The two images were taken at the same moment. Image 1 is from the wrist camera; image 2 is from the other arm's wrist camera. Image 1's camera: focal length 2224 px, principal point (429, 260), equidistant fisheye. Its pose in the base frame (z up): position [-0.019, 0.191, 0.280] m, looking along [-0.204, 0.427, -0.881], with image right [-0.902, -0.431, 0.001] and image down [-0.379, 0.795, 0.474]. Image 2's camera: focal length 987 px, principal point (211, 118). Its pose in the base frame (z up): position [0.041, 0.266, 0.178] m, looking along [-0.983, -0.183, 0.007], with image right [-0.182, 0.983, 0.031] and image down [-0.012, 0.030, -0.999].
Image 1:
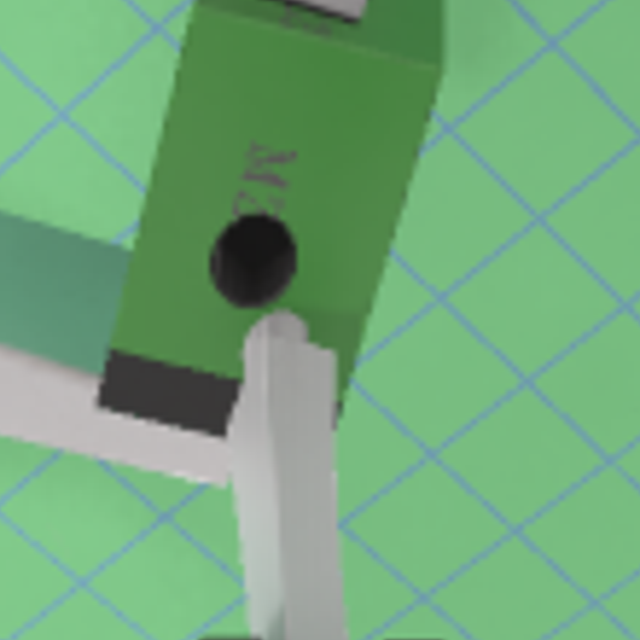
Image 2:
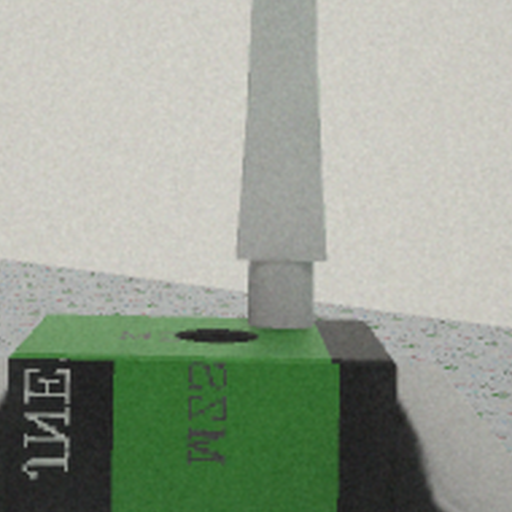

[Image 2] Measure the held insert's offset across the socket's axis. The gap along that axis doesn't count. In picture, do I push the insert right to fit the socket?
No
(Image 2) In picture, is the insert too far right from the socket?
Yes
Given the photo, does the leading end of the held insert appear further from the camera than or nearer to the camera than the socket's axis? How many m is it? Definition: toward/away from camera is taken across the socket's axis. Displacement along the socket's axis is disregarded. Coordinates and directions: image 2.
0.0029 m further
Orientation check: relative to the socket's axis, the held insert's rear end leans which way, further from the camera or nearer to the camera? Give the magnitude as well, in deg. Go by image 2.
5.7° further
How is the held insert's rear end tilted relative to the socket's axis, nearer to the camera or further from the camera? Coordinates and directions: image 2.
Further
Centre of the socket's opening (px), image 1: (253, 261)
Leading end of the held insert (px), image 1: (275, 346)
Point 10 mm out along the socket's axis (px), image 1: (241, 342)
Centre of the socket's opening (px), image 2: (217, 335)
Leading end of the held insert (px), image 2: (280, 325)
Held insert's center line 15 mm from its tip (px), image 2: (282, 145)
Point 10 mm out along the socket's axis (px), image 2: (219, 210)
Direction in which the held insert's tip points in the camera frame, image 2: [-0.02, 0.99, -0.10]
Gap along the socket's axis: 0.0003 m
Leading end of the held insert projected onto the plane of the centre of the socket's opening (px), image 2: (280, 330)
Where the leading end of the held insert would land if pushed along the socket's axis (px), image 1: (276, 343)
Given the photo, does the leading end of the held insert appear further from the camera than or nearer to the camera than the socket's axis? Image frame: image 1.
Further
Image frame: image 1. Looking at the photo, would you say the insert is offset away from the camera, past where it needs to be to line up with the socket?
Yes
